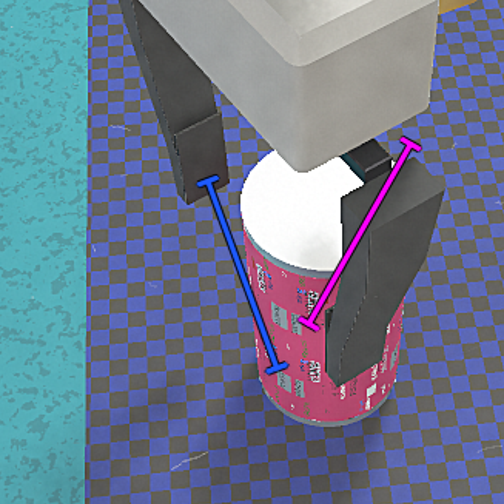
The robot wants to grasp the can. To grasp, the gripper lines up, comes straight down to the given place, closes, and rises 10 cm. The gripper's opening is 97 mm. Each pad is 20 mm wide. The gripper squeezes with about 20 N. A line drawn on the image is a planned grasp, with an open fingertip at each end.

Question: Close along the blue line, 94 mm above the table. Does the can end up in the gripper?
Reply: No.
